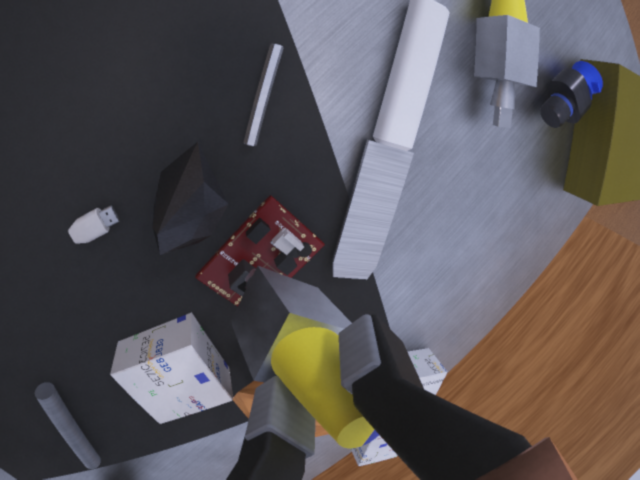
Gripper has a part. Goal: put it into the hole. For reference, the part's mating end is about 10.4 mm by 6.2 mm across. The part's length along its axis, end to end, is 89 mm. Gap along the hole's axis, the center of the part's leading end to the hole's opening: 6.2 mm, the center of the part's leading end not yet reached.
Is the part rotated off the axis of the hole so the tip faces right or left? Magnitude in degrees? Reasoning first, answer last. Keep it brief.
Tip at (257, 277)
50 mm back along its center line: (299, 342)
If it were straight, that would be at (280, 358)
The difference has a component of 22.1 px right
At about 3.24 px/mm, that's 22.1 / 3.24 = 6.8 mm
Its tail end leans asin(6.8 / 50) = 8° that way, so its tip points left
Answer: Left, 8°

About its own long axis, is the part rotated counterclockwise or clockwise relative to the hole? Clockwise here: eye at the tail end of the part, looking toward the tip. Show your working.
Across its tip, its midline runs from (254, 282) to (260, 271)
Matched to the hole, that would run from (253, 282) to (262, 271)
So it's rolled about 15° counterclockwise
Answer: Counterclockwise

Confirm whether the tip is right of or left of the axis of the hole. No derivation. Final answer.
Right

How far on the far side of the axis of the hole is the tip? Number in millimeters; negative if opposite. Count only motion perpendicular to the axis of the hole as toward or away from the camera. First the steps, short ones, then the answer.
Tip at (257, 277), hole at (250, 288)
Gap along the axis ≈ 6.2 mm
Pushed straight in, it lands at (255, 269)
Its miss has a component of 17.1 px toward the camera
Scale that way ≈ 1.89 px/mm
Offset = 17.1 / 1.89 = 9.0 mm
Answer: -9.0

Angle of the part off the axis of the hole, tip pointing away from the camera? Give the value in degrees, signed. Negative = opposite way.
+5

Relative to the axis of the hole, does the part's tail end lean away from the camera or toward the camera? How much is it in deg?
Toward, 5°

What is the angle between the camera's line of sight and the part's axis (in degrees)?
28°

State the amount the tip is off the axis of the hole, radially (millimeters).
10.1 mm
